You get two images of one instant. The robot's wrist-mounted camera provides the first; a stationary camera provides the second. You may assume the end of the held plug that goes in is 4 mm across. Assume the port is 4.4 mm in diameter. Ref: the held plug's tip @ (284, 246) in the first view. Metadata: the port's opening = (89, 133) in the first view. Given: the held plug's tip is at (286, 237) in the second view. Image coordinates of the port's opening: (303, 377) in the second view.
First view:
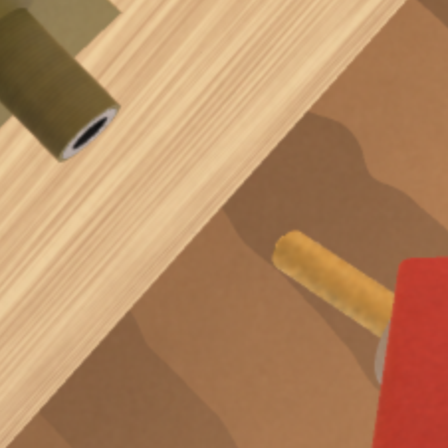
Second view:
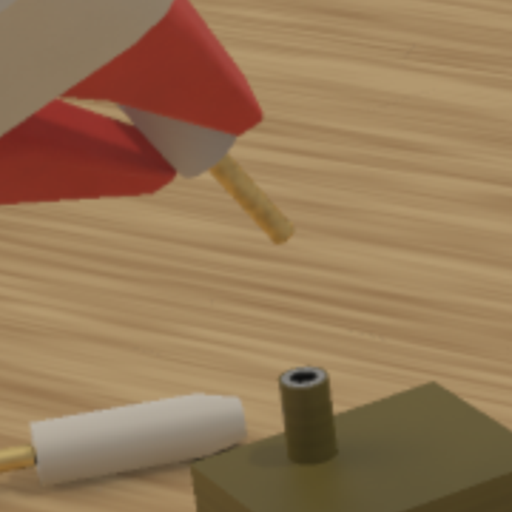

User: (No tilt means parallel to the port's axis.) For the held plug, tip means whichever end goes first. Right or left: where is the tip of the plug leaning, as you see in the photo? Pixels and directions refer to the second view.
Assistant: right
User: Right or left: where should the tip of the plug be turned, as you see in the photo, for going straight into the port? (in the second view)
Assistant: left
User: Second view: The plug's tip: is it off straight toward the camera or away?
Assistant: Away, by 4°.
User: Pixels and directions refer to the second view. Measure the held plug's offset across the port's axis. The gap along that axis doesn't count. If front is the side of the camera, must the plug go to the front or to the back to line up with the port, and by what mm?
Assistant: To the front, 6.0 mm.
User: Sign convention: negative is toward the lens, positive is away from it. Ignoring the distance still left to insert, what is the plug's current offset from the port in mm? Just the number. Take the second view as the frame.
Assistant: 6.0
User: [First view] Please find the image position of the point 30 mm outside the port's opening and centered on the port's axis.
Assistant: (310, 358)
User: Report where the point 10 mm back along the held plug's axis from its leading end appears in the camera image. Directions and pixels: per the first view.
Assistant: (356, 295)
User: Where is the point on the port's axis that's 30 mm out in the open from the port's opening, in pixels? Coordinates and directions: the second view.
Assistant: (281, 194)
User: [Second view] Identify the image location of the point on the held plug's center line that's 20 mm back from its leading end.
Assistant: (200, 142)
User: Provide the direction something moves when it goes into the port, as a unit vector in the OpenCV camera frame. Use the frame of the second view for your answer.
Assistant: [0.04, 0.86, 0.51]
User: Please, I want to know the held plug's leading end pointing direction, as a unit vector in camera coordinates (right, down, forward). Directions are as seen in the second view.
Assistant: [0.55, 0.62, 0.55]
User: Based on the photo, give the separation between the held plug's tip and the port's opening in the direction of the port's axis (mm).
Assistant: 20.6 mm
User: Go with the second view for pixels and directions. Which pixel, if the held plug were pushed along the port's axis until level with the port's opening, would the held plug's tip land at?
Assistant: (301, 360)
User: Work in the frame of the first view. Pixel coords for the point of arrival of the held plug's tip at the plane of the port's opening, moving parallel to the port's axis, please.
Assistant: (136, 96)
